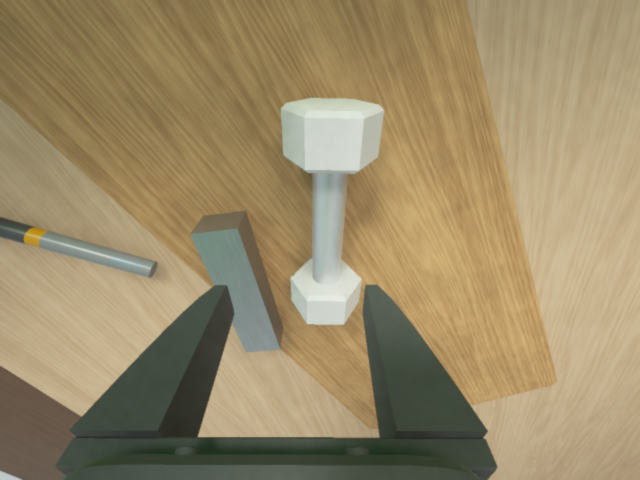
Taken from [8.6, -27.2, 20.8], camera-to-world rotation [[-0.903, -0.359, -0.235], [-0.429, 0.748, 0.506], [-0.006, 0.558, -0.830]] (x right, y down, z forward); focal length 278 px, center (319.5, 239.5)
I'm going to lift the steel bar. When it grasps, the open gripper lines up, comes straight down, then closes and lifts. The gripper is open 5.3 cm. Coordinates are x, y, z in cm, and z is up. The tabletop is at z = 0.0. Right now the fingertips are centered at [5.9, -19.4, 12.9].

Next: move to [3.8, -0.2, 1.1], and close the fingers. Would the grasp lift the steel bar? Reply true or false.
false

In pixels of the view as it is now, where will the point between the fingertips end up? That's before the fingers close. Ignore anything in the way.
[256, 337]

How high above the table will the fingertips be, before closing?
1.1 cm

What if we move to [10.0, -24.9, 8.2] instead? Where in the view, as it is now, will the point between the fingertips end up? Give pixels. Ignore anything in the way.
[266, 96]

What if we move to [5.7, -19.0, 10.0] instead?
[302, 262]

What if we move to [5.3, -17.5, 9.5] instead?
[298, 279]
